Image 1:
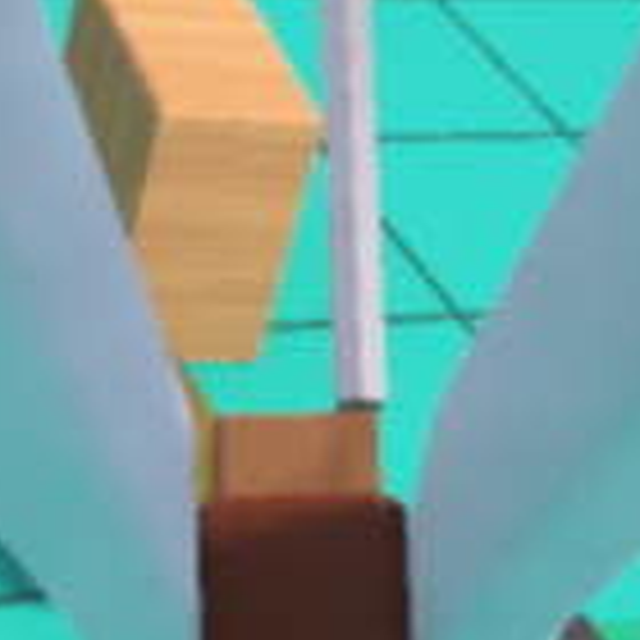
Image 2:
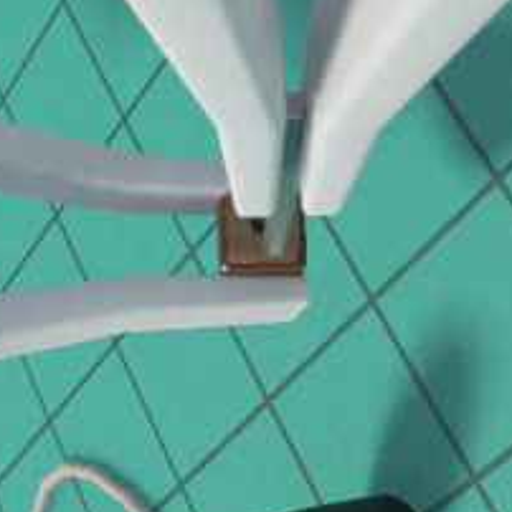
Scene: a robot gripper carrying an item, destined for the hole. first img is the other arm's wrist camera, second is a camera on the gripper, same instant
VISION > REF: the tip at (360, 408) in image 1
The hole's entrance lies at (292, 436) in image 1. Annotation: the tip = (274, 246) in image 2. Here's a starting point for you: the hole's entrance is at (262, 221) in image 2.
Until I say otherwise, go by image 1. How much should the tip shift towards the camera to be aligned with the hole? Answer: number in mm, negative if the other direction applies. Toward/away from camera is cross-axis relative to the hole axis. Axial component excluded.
1.9

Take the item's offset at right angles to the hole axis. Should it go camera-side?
Yes.

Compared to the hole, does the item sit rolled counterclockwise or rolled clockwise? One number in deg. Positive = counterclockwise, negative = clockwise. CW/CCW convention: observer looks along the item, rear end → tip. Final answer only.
0

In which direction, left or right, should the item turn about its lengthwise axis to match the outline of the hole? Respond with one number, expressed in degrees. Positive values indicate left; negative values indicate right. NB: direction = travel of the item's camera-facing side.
0

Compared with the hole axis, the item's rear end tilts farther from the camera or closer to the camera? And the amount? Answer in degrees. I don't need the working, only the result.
0 deg
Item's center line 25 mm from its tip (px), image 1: (346, 49)
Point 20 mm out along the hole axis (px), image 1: (282, 143)
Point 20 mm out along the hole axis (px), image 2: (266, 181)
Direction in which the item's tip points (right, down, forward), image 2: [-0.01, 0.31, 0.95]
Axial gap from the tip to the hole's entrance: 2.2 mm
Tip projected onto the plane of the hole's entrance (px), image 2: (274, 250)
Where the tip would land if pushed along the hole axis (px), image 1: (362, 441)

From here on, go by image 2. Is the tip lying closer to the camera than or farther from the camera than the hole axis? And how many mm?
Closer, 4.3 mm

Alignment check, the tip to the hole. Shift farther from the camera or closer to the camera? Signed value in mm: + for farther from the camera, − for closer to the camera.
4.3

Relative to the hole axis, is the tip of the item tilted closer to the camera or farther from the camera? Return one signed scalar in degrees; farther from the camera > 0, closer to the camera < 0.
0
